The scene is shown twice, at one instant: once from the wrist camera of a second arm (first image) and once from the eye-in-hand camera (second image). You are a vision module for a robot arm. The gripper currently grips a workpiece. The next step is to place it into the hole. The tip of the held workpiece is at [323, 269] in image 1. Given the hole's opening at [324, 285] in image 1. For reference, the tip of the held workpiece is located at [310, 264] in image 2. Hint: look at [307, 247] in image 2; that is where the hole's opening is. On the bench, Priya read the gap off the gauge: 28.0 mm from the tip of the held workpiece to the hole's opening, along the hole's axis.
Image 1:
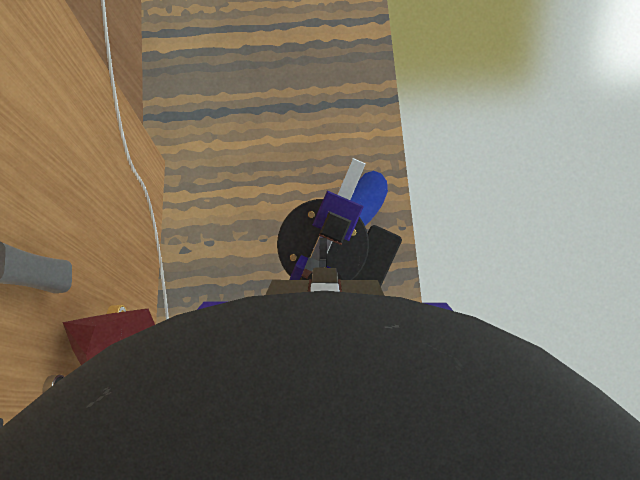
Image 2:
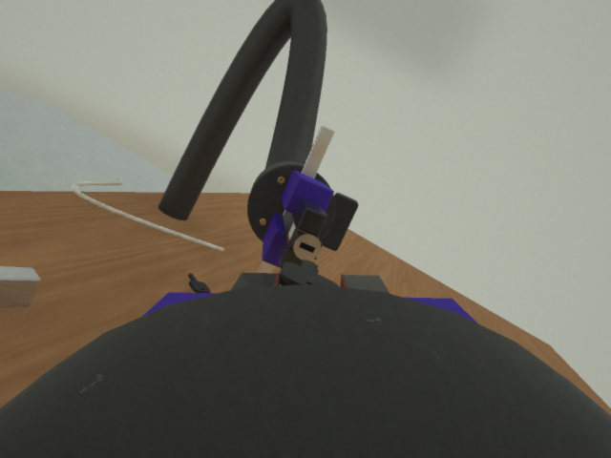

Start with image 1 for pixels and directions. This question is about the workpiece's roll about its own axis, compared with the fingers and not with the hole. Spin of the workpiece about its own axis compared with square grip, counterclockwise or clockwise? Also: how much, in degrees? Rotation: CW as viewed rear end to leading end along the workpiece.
Clockwise, 23°
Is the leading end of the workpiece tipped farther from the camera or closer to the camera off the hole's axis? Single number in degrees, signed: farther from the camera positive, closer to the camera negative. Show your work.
Leading end at [323, 269]
30 mm back along its center line: [323, 261]
If it were straight, that would be at [323, 255]
The difference has a component of 6.9 px farther from the camera
At about 2.05 px/mm, that's 6.9 / 2.05 = 3.4 mm
Its rear end leans asin(3.4 / 30) = 7° that way, so its leading end points closer to the camera
=> -7
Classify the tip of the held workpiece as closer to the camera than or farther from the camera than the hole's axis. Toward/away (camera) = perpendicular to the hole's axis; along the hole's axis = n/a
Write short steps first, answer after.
Leading end at [323, 269], hole at [324, 285]
Gap along the axis ≈ 28.0 mm
Pushed straight in, it lands at [322, 288]
Its miss has a component of 2.7 px farther from the camera
Scale that way ≈ 2.77 px/mm
Offset = 2.7 / 2.77 = 1.0 mm
=> Farther
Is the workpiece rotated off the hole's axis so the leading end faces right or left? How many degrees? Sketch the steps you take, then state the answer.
Leading end at [323, 269]
30 mm back along its center line: [323, 261]
If it were straight, that would be at [323, 255]
The difference has a component of 0.2 px right
At about 2.09 px/mm, that's 0.2 / 2.09 = 0.1 mm
Its rear end leans asin(0.1 / 30) = 0° that way
=> 0°
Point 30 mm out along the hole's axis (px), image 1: [324, 266]
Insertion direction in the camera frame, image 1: [-0.01, 0.17, -0.99]
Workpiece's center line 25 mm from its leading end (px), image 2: [309, 280]
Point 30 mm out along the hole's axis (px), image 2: [313, 264]
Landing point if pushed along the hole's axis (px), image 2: [304, 248]
